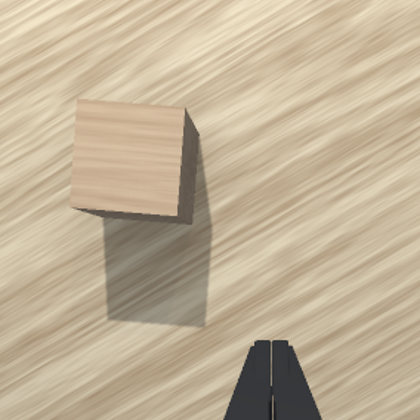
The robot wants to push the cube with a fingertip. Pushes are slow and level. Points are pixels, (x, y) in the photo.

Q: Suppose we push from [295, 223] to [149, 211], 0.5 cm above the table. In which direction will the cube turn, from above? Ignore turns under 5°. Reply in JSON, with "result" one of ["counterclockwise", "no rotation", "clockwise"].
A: {"result": "clockwise"}
